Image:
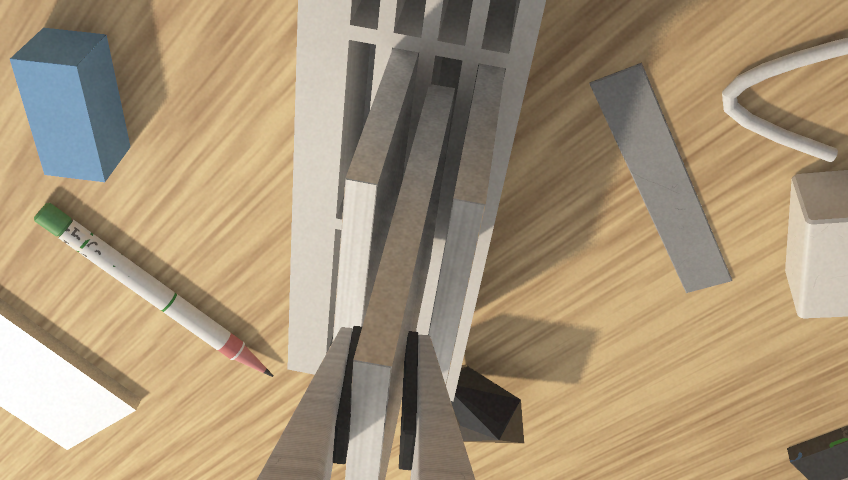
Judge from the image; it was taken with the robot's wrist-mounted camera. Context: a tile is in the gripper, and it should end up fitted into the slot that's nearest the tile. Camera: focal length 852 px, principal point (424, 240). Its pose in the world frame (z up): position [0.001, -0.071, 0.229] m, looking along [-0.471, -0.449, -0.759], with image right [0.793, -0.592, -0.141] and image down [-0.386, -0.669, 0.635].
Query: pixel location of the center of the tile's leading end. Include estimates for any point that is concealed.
(430, 178)

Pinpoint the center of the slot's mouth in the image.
(433, 153)

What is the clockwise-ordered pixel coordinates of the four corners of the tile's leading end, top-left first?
(429, 83), (455, 87), (430, 259), (408, 255)

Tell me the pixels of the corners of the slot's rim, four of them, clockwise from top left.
(435, 55), (462, 60), (432, 236), (409, 232)

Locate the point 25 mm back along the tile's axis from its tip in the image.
(416, 237)

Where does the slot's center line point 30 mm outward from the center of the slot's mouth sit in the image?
(417, 223)

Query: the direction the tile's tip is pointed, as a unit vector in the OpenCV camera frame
[0.14, -0.64, 0.76]

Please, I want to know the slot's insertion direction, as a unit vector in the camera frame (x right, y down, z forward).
[0.14, -0.64, 0.76]

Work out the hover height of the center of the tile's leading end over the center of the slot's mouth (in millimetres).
3.9

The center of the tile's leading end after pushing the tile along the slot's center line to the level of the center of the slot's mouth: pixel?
(432, 170)

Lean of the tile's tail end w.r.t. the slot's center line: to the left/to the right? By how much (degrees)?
0°

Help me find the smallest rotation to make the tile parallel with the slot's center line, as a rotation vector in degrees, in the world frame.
[0, 0, 0]

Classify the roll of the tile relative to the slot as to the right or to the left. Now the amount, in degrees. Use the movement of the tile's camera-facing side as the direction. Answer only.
1° left

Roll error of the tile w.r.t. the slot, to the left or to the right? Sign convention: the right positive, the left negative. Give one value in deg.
-1

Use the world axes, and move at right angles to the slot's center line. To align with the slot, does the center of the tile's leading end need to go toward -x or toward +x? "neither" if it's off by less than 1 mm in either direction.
+x

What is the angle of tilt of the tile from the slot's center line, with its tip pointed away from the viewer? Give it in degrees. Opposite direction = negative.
0

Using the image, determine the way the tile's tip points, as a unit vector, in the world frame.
[0.00, 0.00, -1.00]

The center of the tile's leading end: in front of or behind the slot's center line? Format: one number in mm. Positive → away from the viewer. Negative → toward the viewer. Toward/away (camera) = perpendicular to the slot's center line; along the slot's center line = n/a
5.4

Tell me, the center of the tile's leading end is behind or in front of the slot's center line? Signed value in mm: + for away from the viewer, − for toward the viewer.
5.4

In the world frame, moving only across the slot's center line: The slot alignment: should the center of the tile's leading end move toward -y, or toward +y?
+y

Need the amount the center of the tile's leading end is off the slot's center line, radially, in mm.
5.5
